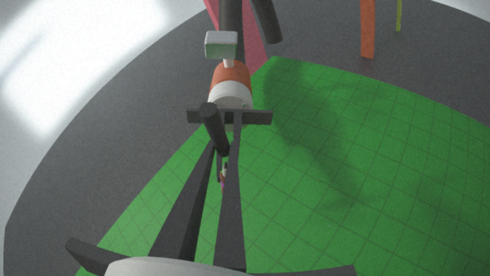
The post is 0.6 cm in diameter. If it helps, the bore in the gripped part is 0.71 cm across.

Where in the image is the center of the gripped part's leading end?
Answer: (224, 151)
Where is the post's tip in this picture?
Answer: (225, 162)
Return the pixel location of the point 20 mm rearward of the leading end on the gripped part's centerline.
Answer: (218, 135)
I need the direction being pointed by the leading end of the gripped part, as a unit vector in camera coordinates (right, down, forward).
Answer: [0.10, 0.52, 0.85]
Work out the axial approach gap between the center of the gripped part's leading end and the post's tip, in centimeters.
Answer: 1.2 cm
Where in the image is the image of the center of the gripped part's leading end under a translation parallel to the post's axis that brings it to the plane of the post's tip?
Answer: (224, 160)
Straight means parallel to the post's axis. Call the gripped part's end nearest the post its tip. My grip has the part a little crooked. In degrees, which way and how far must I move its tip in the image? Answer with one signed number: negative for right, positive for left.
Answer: 10°
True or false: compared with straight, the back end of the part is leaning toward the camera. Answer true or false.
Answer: true
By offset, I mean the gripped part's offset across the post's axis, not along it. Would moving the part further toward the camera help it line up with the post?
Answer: Yes
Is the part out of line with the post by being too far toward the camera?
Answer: No
